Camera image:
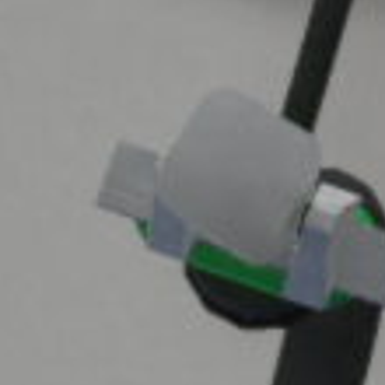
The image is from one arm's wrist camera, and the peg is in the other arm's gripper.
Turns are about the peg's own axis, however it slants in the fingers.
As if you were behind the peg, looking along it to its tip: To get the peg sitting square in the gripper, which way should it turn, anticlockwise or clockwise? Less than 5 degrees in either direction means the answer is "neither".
Clockwise
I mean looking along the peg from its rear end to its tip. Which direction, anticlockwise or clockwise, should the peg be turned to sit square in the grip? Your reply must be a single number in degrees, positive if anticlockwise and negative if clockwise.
-12
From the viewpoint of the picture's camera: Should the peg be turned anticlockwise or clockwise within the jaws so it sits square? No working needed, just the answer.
Anticlockwise
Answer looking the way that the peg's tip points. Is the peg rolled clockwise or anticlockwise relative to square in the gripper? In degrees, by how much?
Anticlockwise, 12 degrees
